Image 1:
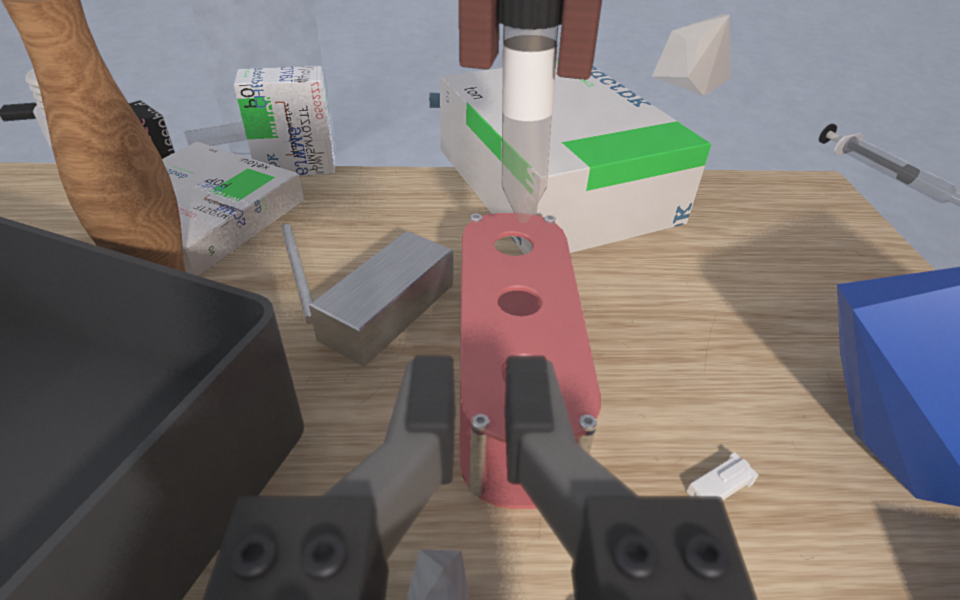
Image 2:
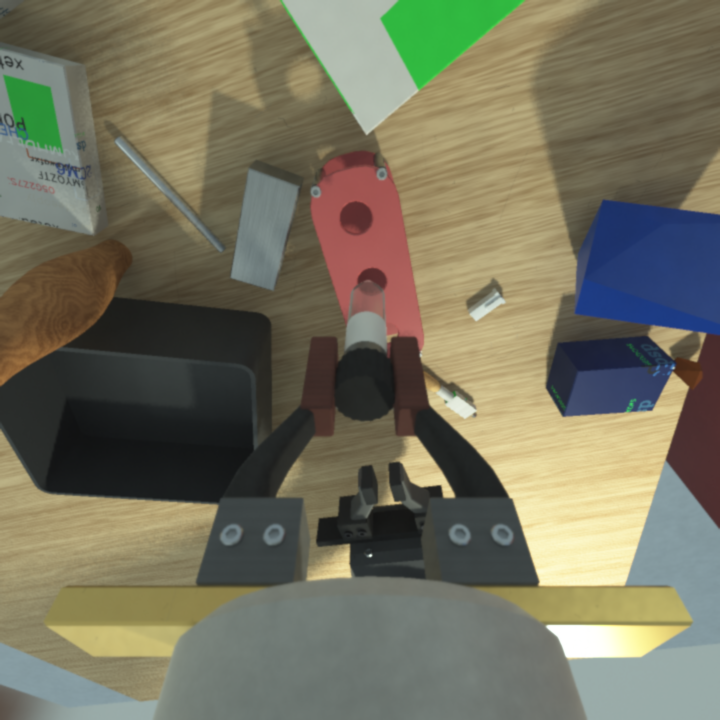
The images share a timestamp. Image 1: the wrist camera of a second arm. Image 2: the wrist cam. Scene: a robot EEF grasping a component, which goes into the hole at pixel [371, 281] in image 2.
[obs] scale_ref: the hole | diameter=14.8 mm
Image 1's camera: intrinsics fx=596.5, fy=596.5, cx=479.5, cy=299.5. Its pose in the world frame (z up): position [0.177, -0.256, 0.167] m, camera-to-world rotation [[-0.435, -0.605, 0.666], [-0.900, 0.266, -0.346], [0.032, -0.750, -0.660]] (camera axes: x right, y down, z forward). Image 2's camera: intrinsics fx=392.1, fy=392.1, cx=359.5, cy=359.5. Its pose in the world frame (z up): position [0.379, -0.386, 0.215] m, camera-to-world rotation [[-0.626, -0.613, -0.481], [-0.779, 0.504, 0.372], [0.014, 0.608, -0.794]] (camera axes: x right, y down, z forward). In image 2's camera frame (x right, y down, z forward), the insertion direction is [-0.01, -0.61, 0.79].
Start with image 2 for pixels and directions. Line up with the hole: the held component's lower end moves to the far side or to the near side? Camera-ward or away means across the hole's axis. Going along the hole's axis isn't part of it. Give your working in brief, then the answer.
Image 2: tip at (368, 283), hole at (371, 281)
Image 1: tip at (522, 219), hole at (519, 300)
Let g be the gap along the axis, d the offset away from image 2's camera, and s the offset to the right in image 2
s ≈ -1.8 mm
In image 2 it looks 0.6 mm out along the axis: 0.44 g + 0.9 d + 0.01 s = 0.6
In image 1 it looks 25.9 mm out along the axis: 0.75 g - 0.66 d - 0.02 s = 25.9
Solving: g = 24.5 mm, d = -11.3 mm
So: Far side
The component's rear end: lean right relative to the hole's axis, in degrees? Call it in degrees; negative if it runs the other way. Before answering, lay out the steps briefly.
Tip at (368, 283)
50 mm back along its center line: (365, 350)
If it were straight, that would be at (372, 351)
The difference has a component of 6.8 px left
At about 2.99 px/mm, that's 6.8 / 2.99 = 2.3 mm
Its rear end leans asin(2.3 / 50) = 3° that way, so its tip points right
So: -3
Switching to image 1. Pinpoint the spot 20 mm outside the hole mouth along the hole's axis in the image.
(524, 252)
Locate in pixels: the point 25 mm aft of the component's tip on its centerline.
(525, 148)
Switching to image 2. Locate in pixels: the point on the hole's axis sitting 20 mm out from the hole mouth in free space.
(373, 301)
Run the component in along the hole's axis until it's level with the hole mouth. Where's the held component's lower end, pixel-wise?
(366, 260)
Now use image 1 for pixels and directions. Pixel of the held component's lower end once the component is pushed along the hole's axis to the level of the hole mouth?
(517, 278)
